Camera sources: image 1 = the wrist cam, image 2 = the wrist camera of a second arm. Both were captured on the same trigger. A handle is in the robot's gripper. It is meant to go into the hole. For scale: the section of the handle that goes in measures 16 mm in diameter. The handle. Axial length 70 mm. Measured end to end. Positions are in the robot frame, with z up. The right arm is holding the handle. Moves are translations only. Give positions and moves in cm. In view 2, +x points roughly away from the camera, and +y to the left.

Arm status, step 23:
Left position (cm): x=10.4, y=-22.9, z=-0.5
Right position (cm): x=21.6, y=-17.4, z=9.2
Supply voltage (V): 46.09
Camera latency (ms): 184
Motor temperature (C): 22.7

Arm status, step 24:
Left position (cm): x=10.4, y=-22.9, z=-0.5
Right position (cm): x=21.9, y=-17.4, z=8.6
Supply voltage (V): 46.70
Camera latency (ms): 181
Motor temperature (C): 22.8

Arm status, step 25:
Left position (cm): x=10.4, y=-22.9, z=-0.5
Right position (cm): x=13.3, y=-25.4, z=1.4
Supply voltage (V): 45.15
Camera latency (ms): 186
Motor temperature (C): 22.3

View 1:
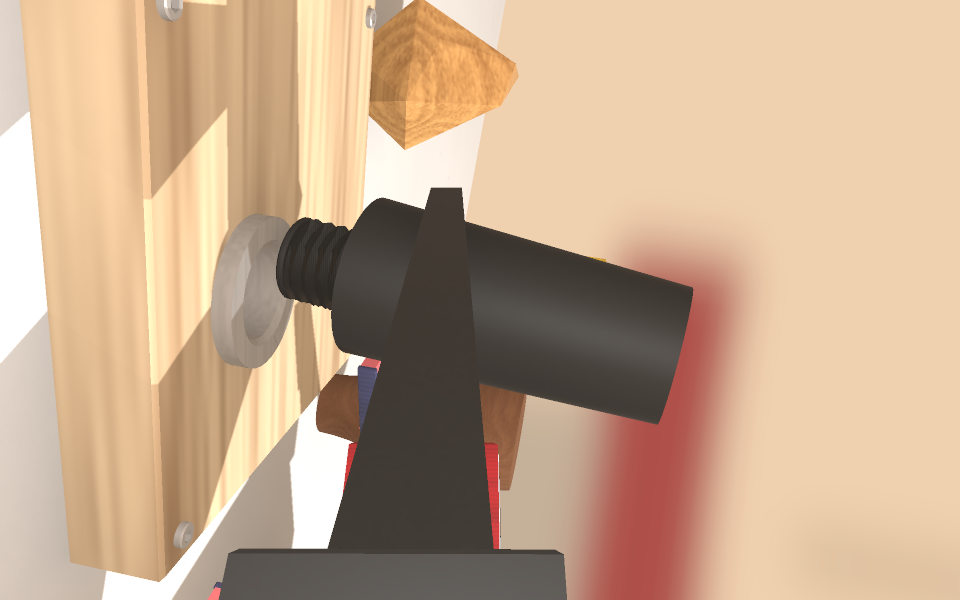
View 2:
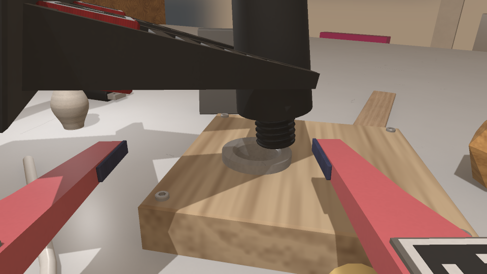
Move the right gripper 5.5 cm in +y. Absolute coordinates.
x=13.3, y=-19.9, z=1.4

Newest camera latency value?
186 ms

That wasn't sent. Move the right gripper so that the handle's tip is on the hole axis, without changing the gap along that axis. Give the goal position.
x=12.9, y=-24.6, z=1.4
